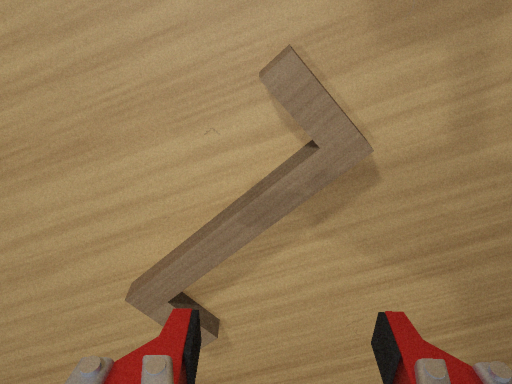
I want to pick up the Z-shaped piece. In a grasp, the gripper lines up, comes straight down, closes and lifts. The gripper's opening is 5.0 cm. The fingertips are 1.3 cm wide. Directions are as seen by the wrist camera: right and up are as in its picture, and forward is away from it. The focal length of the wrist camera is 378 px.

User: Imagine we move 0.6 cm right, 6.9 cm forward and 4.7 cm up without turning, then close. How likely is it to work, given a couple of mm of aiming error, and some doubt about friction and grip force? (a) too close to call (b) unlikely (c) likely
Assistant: a

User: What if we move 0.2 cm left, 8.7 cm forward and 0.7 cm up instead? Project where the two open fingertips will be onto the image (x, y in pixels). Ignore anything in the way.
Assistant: (220, 252) and (317, 254)

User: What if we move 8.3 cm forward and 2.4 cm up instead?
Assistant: (224, 220) and (322, 222)

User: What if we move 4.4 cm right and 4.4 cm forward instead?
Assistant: (324, 286) and (447, 288)
